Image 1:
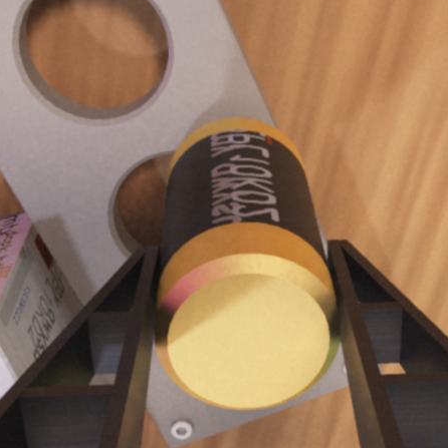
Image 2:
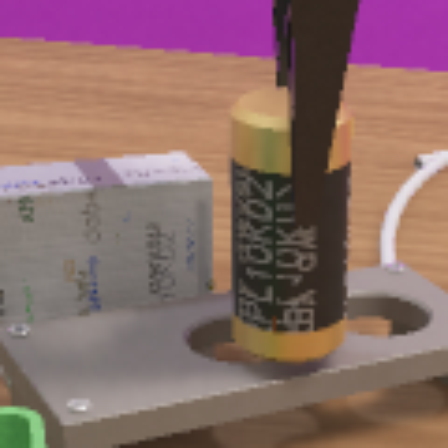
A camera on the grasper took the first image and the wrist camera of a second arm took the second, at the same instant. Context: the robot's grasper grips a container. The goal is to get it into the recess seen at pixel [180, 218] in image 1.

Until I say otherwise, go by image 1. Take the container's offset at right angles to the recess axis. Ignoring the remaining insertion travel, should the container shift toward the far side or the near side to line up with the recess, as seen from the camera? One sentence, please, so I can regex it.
It should shift toward the far side.

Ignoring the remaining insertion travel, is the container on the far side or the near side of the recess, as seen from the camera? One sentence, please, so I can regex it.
It is on the near side.

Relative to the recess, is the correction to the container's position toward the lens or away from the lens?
Away from the lens

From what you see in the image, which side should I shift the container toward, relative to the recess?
The left

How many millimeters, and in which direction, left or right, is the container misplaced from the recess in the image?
11.0 mm, right

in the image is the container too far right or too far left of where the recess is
too far right
